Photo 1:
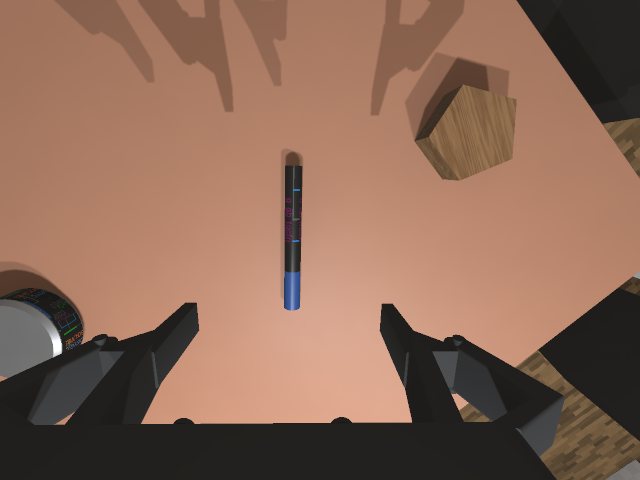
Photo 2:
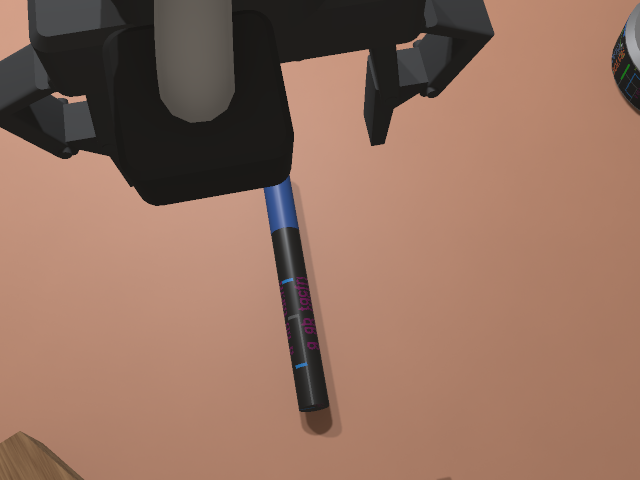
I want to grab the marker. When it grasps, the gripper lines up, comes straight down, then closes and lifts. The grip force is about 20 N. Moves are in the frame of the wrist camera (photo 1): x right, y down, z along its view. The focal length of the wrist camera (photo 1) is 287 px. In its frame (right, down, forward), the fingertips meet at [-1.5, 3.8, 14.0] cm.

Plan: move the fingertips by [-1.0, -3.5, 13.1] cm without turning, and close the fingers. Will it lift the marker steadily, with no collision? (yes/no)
no
